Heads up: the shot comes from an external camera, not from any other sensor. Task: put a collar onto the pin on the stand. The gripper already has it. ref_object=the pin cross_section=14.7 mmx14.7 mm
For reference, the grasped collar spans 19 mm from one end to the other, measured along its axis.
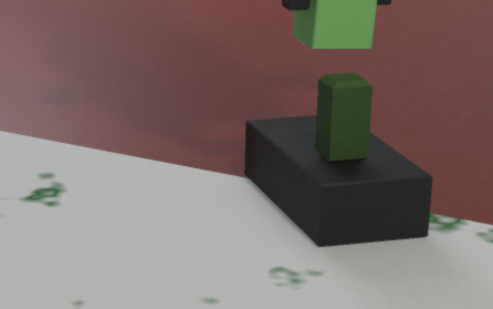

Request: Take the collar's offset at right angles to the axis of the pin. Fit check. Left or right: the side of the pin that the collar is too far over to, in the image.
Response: Left

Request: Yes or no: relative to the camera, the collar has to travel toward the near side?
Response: Yes

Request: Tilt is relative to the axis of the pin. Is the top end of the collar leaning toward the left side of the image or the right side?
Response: Right side
